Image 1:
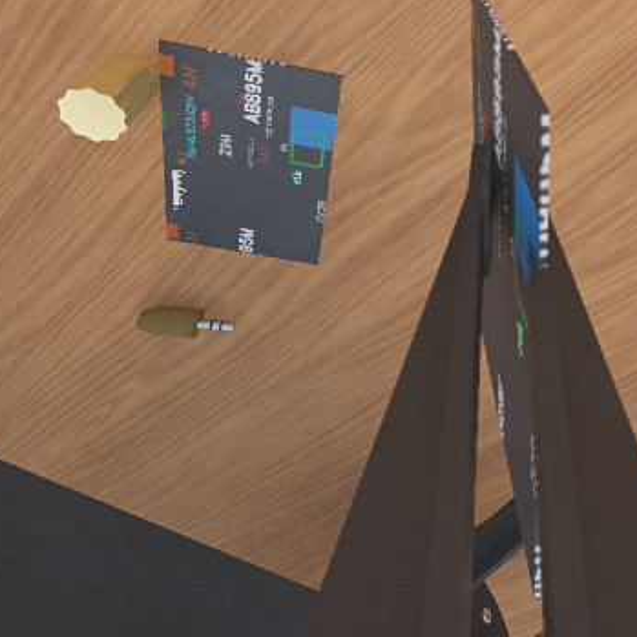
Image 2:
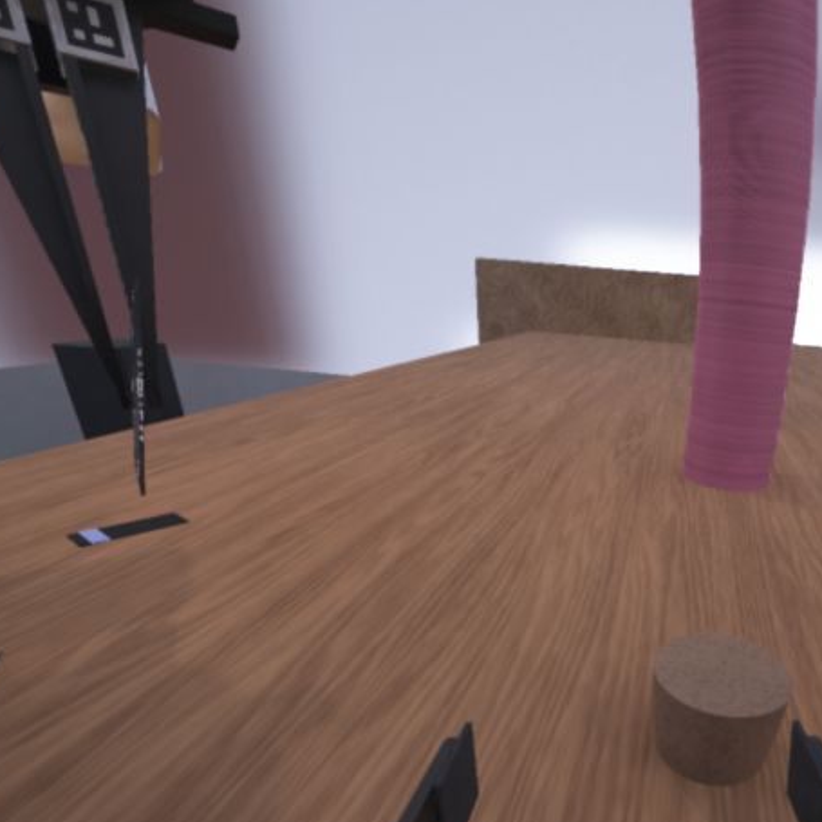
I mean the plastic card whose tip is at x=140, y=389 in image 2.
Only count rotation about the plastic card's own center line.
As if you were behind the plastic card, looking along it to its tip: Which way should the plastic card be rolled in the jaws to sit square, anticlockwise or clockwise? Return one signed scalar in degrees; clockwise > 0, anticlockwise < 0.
+12
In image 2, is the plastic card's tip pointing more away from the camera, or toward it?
toward
